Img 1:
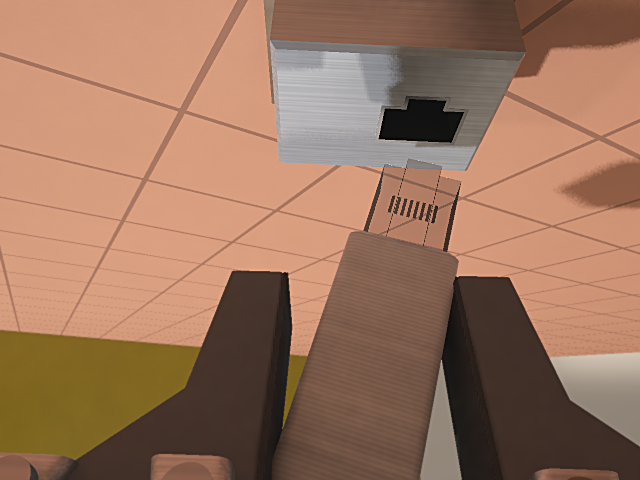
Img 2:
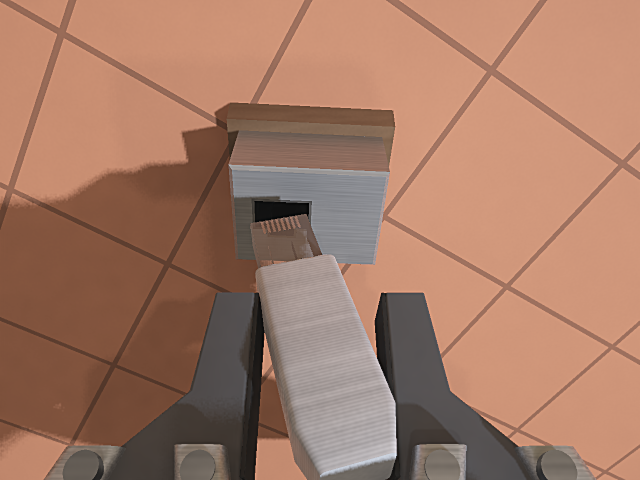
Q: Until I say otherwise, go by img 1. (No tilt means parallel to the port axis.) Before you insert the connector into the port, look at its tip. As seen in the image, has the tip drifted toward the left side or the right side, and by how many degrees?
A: The right side, 14 degrees
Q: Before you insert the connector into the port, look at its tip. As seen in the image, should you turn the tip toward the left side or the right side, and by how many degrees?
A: The left side, 14 degrees
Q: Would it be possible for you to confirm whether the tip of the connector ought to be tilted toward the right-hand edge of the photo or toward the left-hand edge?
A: It ought to be tilted toward the left-hand edge.
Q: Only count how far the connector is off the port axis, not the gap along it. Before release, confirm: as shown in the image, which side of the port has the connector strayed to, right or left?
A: Left
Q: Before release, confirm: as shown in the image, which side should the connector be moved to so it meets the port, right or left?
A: Right
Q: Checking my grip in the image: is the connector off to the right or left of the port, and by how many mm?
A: Left, 0.8 mm
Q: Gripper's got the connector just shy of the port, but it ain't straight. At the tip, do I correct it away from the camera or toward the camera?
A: Toward
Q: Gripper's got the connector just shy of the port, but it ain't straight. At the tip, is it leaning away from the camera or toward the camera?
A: Away
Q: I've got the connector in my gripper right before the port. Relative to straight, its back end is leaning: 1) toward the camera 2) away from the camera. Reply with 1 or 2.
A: 1
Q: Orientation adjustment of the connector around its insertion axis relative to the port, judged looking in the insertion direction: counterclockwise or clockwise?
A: clockwise
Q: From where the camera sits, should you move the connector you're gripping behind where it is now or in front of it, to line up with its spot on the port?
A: In front
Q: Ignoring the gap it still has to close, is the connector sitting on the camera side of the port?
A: No
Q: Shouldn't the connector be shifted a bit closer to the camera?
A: Yes
